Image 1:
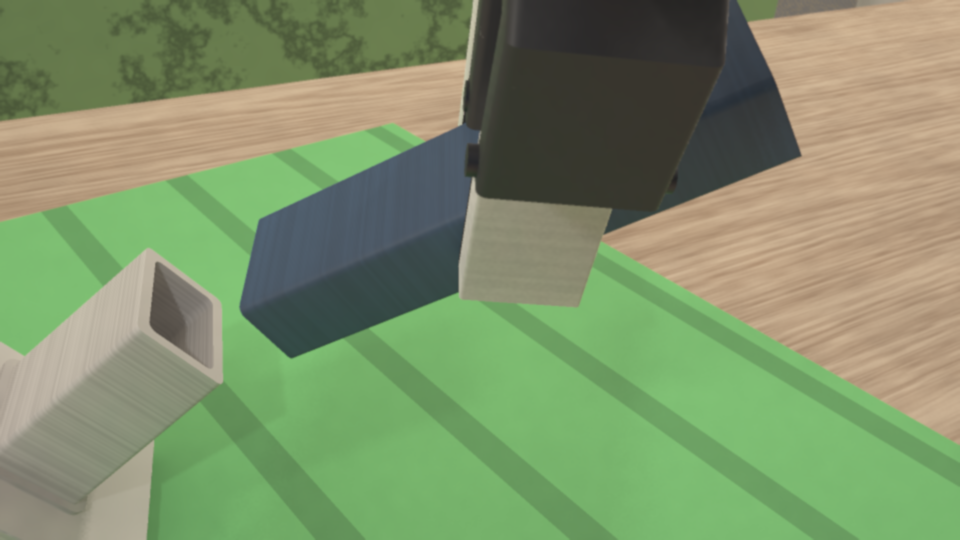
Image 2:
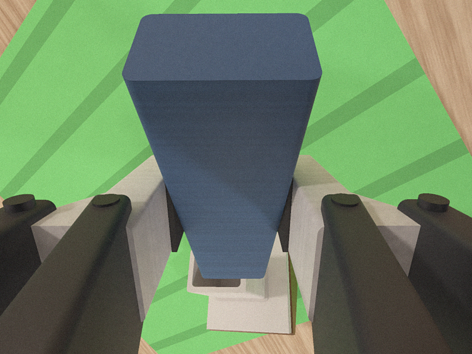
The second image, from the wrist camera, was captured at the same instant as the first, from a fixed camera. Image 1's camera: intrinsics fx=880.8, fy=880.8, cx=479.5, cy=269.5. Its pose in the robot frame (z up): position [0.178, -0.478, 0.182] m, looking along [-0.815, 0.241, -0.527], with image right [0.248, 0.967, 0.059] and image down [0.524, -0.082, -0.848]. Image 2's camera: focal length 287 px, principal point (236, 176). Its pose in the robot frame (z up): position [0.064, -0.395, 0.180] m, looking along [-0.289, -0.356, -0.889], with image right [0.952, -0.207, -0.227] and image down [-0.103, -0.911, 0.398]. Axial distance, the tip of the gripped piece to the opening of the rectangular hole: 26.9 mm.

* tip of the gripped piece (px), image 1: (276, 286)
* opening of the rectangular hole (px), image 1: (183, 313)
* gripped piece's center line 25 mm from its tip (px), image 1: (378, 242)
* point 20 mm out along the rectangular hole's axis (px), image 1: (246, 259)
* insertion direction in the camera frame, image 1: [-0.77, 0.62, 0.17]
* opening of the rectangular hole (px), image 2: (216, 269)
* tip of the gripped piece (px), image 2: (233, 258)
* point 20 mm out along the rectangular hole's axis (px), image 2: (201, 263)
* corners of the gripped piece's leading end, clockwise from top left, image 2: (203, 240), (263, 240), (265, 278), (201, 278)
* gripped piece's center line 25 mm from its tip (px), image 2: (232, 237)
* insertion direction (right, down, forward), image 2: [0.31, 0.42, 0.85]
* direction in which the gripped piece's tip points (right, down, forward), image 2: [0.01, 0.55, 0.83]
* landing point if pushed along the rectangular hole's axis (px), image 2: (249, 267)
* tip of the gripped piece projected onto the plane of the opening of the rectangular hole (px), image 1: (183, 364)

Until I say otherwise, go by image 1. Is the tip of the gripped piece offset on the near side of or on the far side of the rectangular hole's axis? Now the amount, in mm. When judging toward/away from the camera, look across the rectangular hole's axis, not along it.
near side, 16.6 mm

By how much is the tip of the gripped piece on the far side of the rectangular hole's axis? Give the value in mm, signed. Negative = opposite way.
-16.6

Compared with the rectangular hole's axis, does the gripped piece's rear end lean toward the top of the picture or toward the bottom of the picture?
down

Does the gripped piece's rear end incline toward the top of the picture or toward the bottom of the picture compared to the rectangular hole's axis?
down

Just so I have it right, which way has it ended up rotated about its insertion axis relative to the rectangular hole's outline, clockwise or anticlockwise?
Anticlockwise

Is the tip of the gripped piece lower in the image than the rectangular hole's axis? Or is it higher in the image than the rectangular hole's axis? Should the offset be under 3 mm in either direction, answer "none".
lower

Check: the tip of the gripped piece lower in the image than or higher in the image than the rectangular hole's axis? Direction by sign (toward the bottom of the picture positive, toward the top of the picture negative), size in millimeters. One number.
8.6

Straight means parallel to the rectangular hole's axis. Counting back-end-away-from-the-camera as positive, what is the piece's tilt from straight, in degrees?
-12 degrees

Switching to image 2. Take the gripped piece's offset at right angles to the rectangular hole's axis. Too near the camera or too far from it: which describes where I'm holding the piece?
Too near the camera.
